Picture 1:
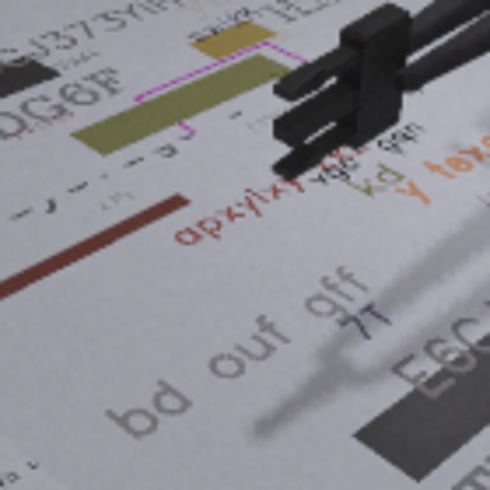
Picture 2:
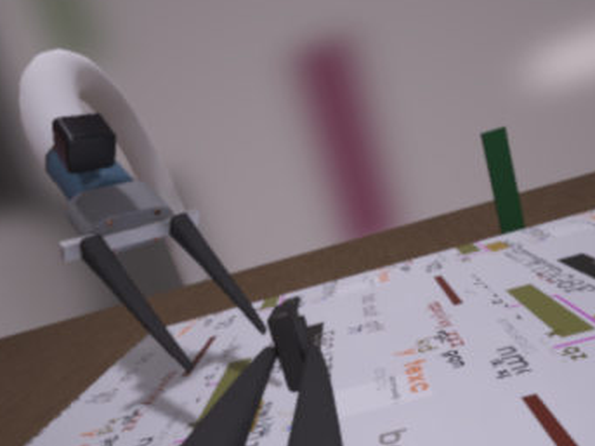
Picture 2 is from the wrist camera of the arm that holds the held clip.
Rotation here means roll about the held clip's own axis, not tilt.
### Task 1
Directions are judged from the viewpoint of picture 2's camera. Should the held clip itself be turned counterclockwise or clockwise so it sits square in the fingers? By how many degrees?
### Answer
Clockwise, 15°
